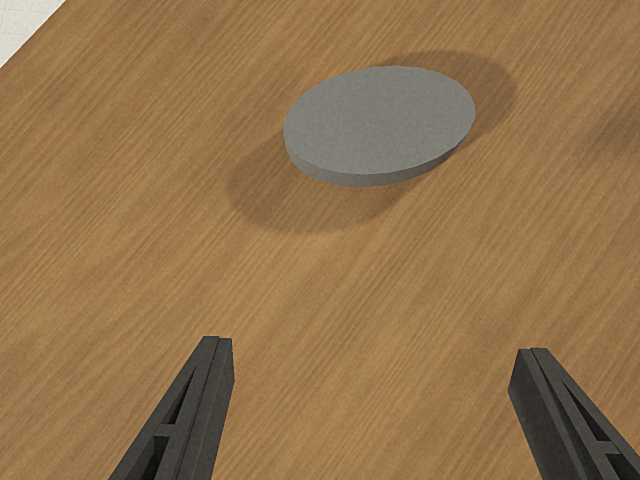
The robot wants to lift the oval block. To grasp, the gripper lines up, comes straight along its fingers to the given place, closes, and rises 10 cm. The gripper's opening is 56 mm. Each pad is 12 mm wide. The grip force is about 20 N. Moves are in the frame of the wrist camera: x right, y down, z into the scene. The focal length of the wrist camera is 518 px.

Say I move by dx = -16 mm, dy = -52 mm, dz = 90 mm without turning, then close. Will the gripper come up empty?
Yes.

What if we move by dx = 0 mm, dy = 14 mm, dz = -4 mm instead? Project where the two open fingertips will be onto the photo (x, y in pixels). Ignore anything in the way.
(230, 437) and (518, 448)

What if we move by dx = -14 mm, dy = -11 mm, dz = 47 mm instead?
(213, 284) and (404, 290)
